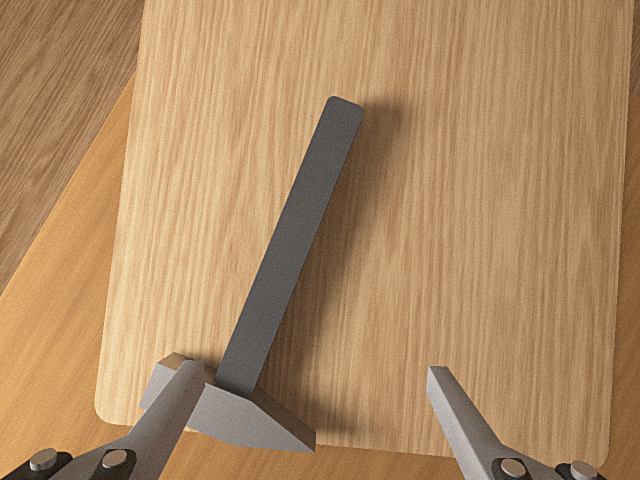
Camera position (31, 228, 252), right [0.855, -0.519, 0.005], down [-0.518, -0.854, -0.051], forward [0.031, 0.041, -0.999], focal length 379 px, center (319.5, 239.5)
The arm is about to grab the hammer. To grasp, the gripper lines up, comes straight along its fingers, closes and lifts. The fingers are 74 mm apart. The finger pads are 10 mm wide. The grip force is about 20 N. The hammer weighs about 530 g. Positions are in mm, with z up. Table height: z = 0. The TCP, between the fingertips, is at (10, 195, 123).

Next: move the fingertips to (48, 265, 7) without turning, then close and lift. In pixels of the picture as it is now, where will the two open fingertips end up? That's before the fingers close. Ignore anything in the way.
(253, 194) and (367, 197)

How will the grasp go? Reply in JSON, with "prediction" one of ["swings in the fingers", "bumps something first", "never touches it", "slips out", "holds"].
{"prediction": "swings in the fingers"}

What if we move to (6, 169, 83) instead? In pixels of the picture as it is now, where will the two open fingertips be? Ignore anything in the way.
(255, 402) and (425, 406)

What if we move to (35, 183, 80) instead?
(296, 337) and (461, 341)

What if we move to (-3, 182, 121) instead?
(192, 424) and (412, 429)

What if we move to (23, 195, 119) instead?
(240, 351) and (454, 356)

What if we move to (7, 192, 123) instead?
(200, 385) and (423, 390)

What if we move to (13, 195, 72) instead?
(243, 337) and (401, 341)

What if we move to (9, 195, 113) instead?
(211, 366) and (416, 371)
